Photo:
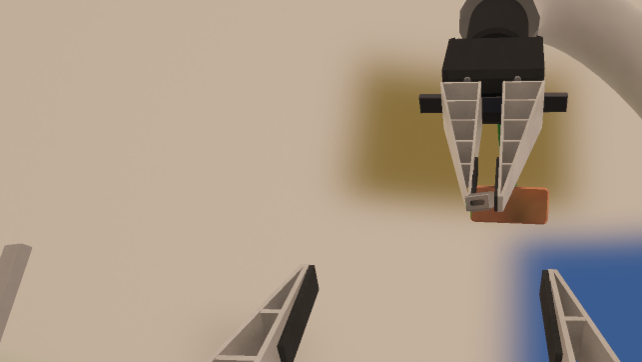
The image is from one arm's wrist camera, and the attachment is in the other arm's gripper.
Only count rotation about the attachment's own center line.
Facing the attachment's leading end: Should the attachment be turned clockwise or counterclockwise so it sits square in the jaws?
Clockwise
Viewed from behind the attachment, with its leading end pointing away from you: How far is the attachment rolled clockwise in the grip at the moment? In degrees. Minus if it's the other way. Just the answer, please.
7
